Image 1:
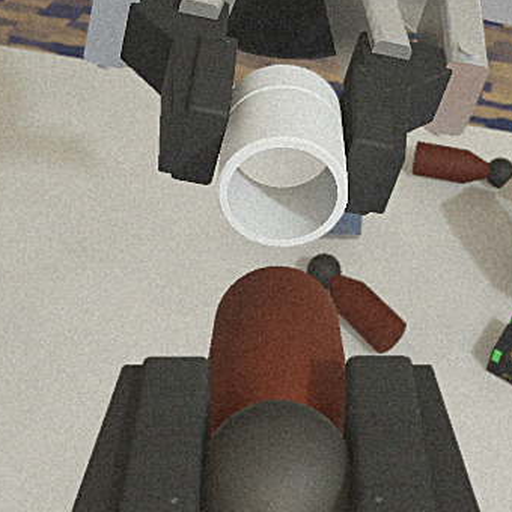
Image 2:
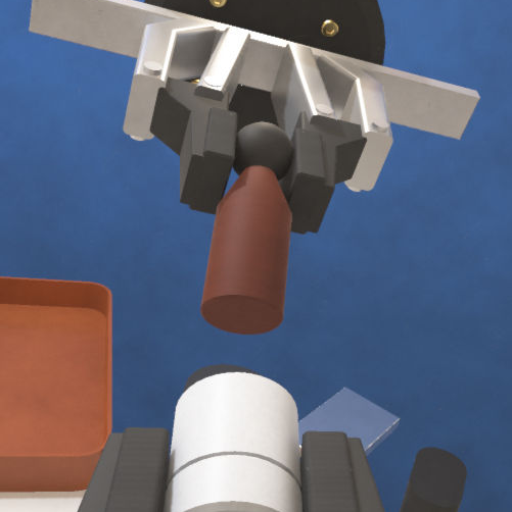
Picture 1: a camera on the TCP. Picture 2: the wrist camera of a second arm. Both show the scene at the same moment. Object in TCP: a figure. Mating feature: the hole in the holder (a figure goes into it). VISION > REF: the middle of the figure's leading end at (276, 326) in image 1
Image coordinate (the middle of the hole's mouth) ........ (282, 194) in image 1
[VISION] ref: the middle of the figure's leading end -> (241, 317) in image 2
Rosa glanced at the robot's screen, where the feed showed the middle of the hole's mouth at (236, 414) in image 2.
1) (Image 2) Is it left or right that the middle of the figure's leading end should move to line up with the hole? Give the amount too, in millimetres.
0.2 mm left
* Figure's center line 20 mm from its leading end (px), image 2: (251, 233)

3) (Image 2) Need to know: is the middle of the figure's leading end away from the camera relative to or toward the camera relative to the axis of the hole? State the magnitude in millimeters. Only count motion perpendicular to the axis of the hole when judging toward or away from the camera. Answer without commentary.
2.7 mm away

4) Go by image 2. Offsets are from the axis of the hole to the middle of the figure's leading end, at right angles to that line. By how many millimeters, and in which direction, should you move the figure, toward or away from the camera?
2.7 mm toward the camera
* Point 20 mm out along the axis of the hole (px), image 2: (239, 329)
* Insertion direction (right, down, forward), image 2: [0.02, 0.52, -0.85]

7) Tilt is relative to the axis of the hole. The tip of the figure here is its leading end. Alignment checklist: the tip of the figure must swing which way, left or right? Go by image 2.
right

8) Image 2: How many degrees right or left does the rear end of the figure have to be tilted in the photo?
5° left.
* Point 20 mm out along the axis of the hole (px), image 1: (282, 279)
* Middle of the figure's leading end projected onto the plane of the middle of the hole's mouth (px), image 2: (237, 424)

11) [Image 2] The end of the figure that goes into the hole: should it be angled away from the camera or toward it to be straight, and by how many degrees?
Toward the camera, 21°
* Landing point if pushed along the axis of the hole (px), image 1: (277, 208)
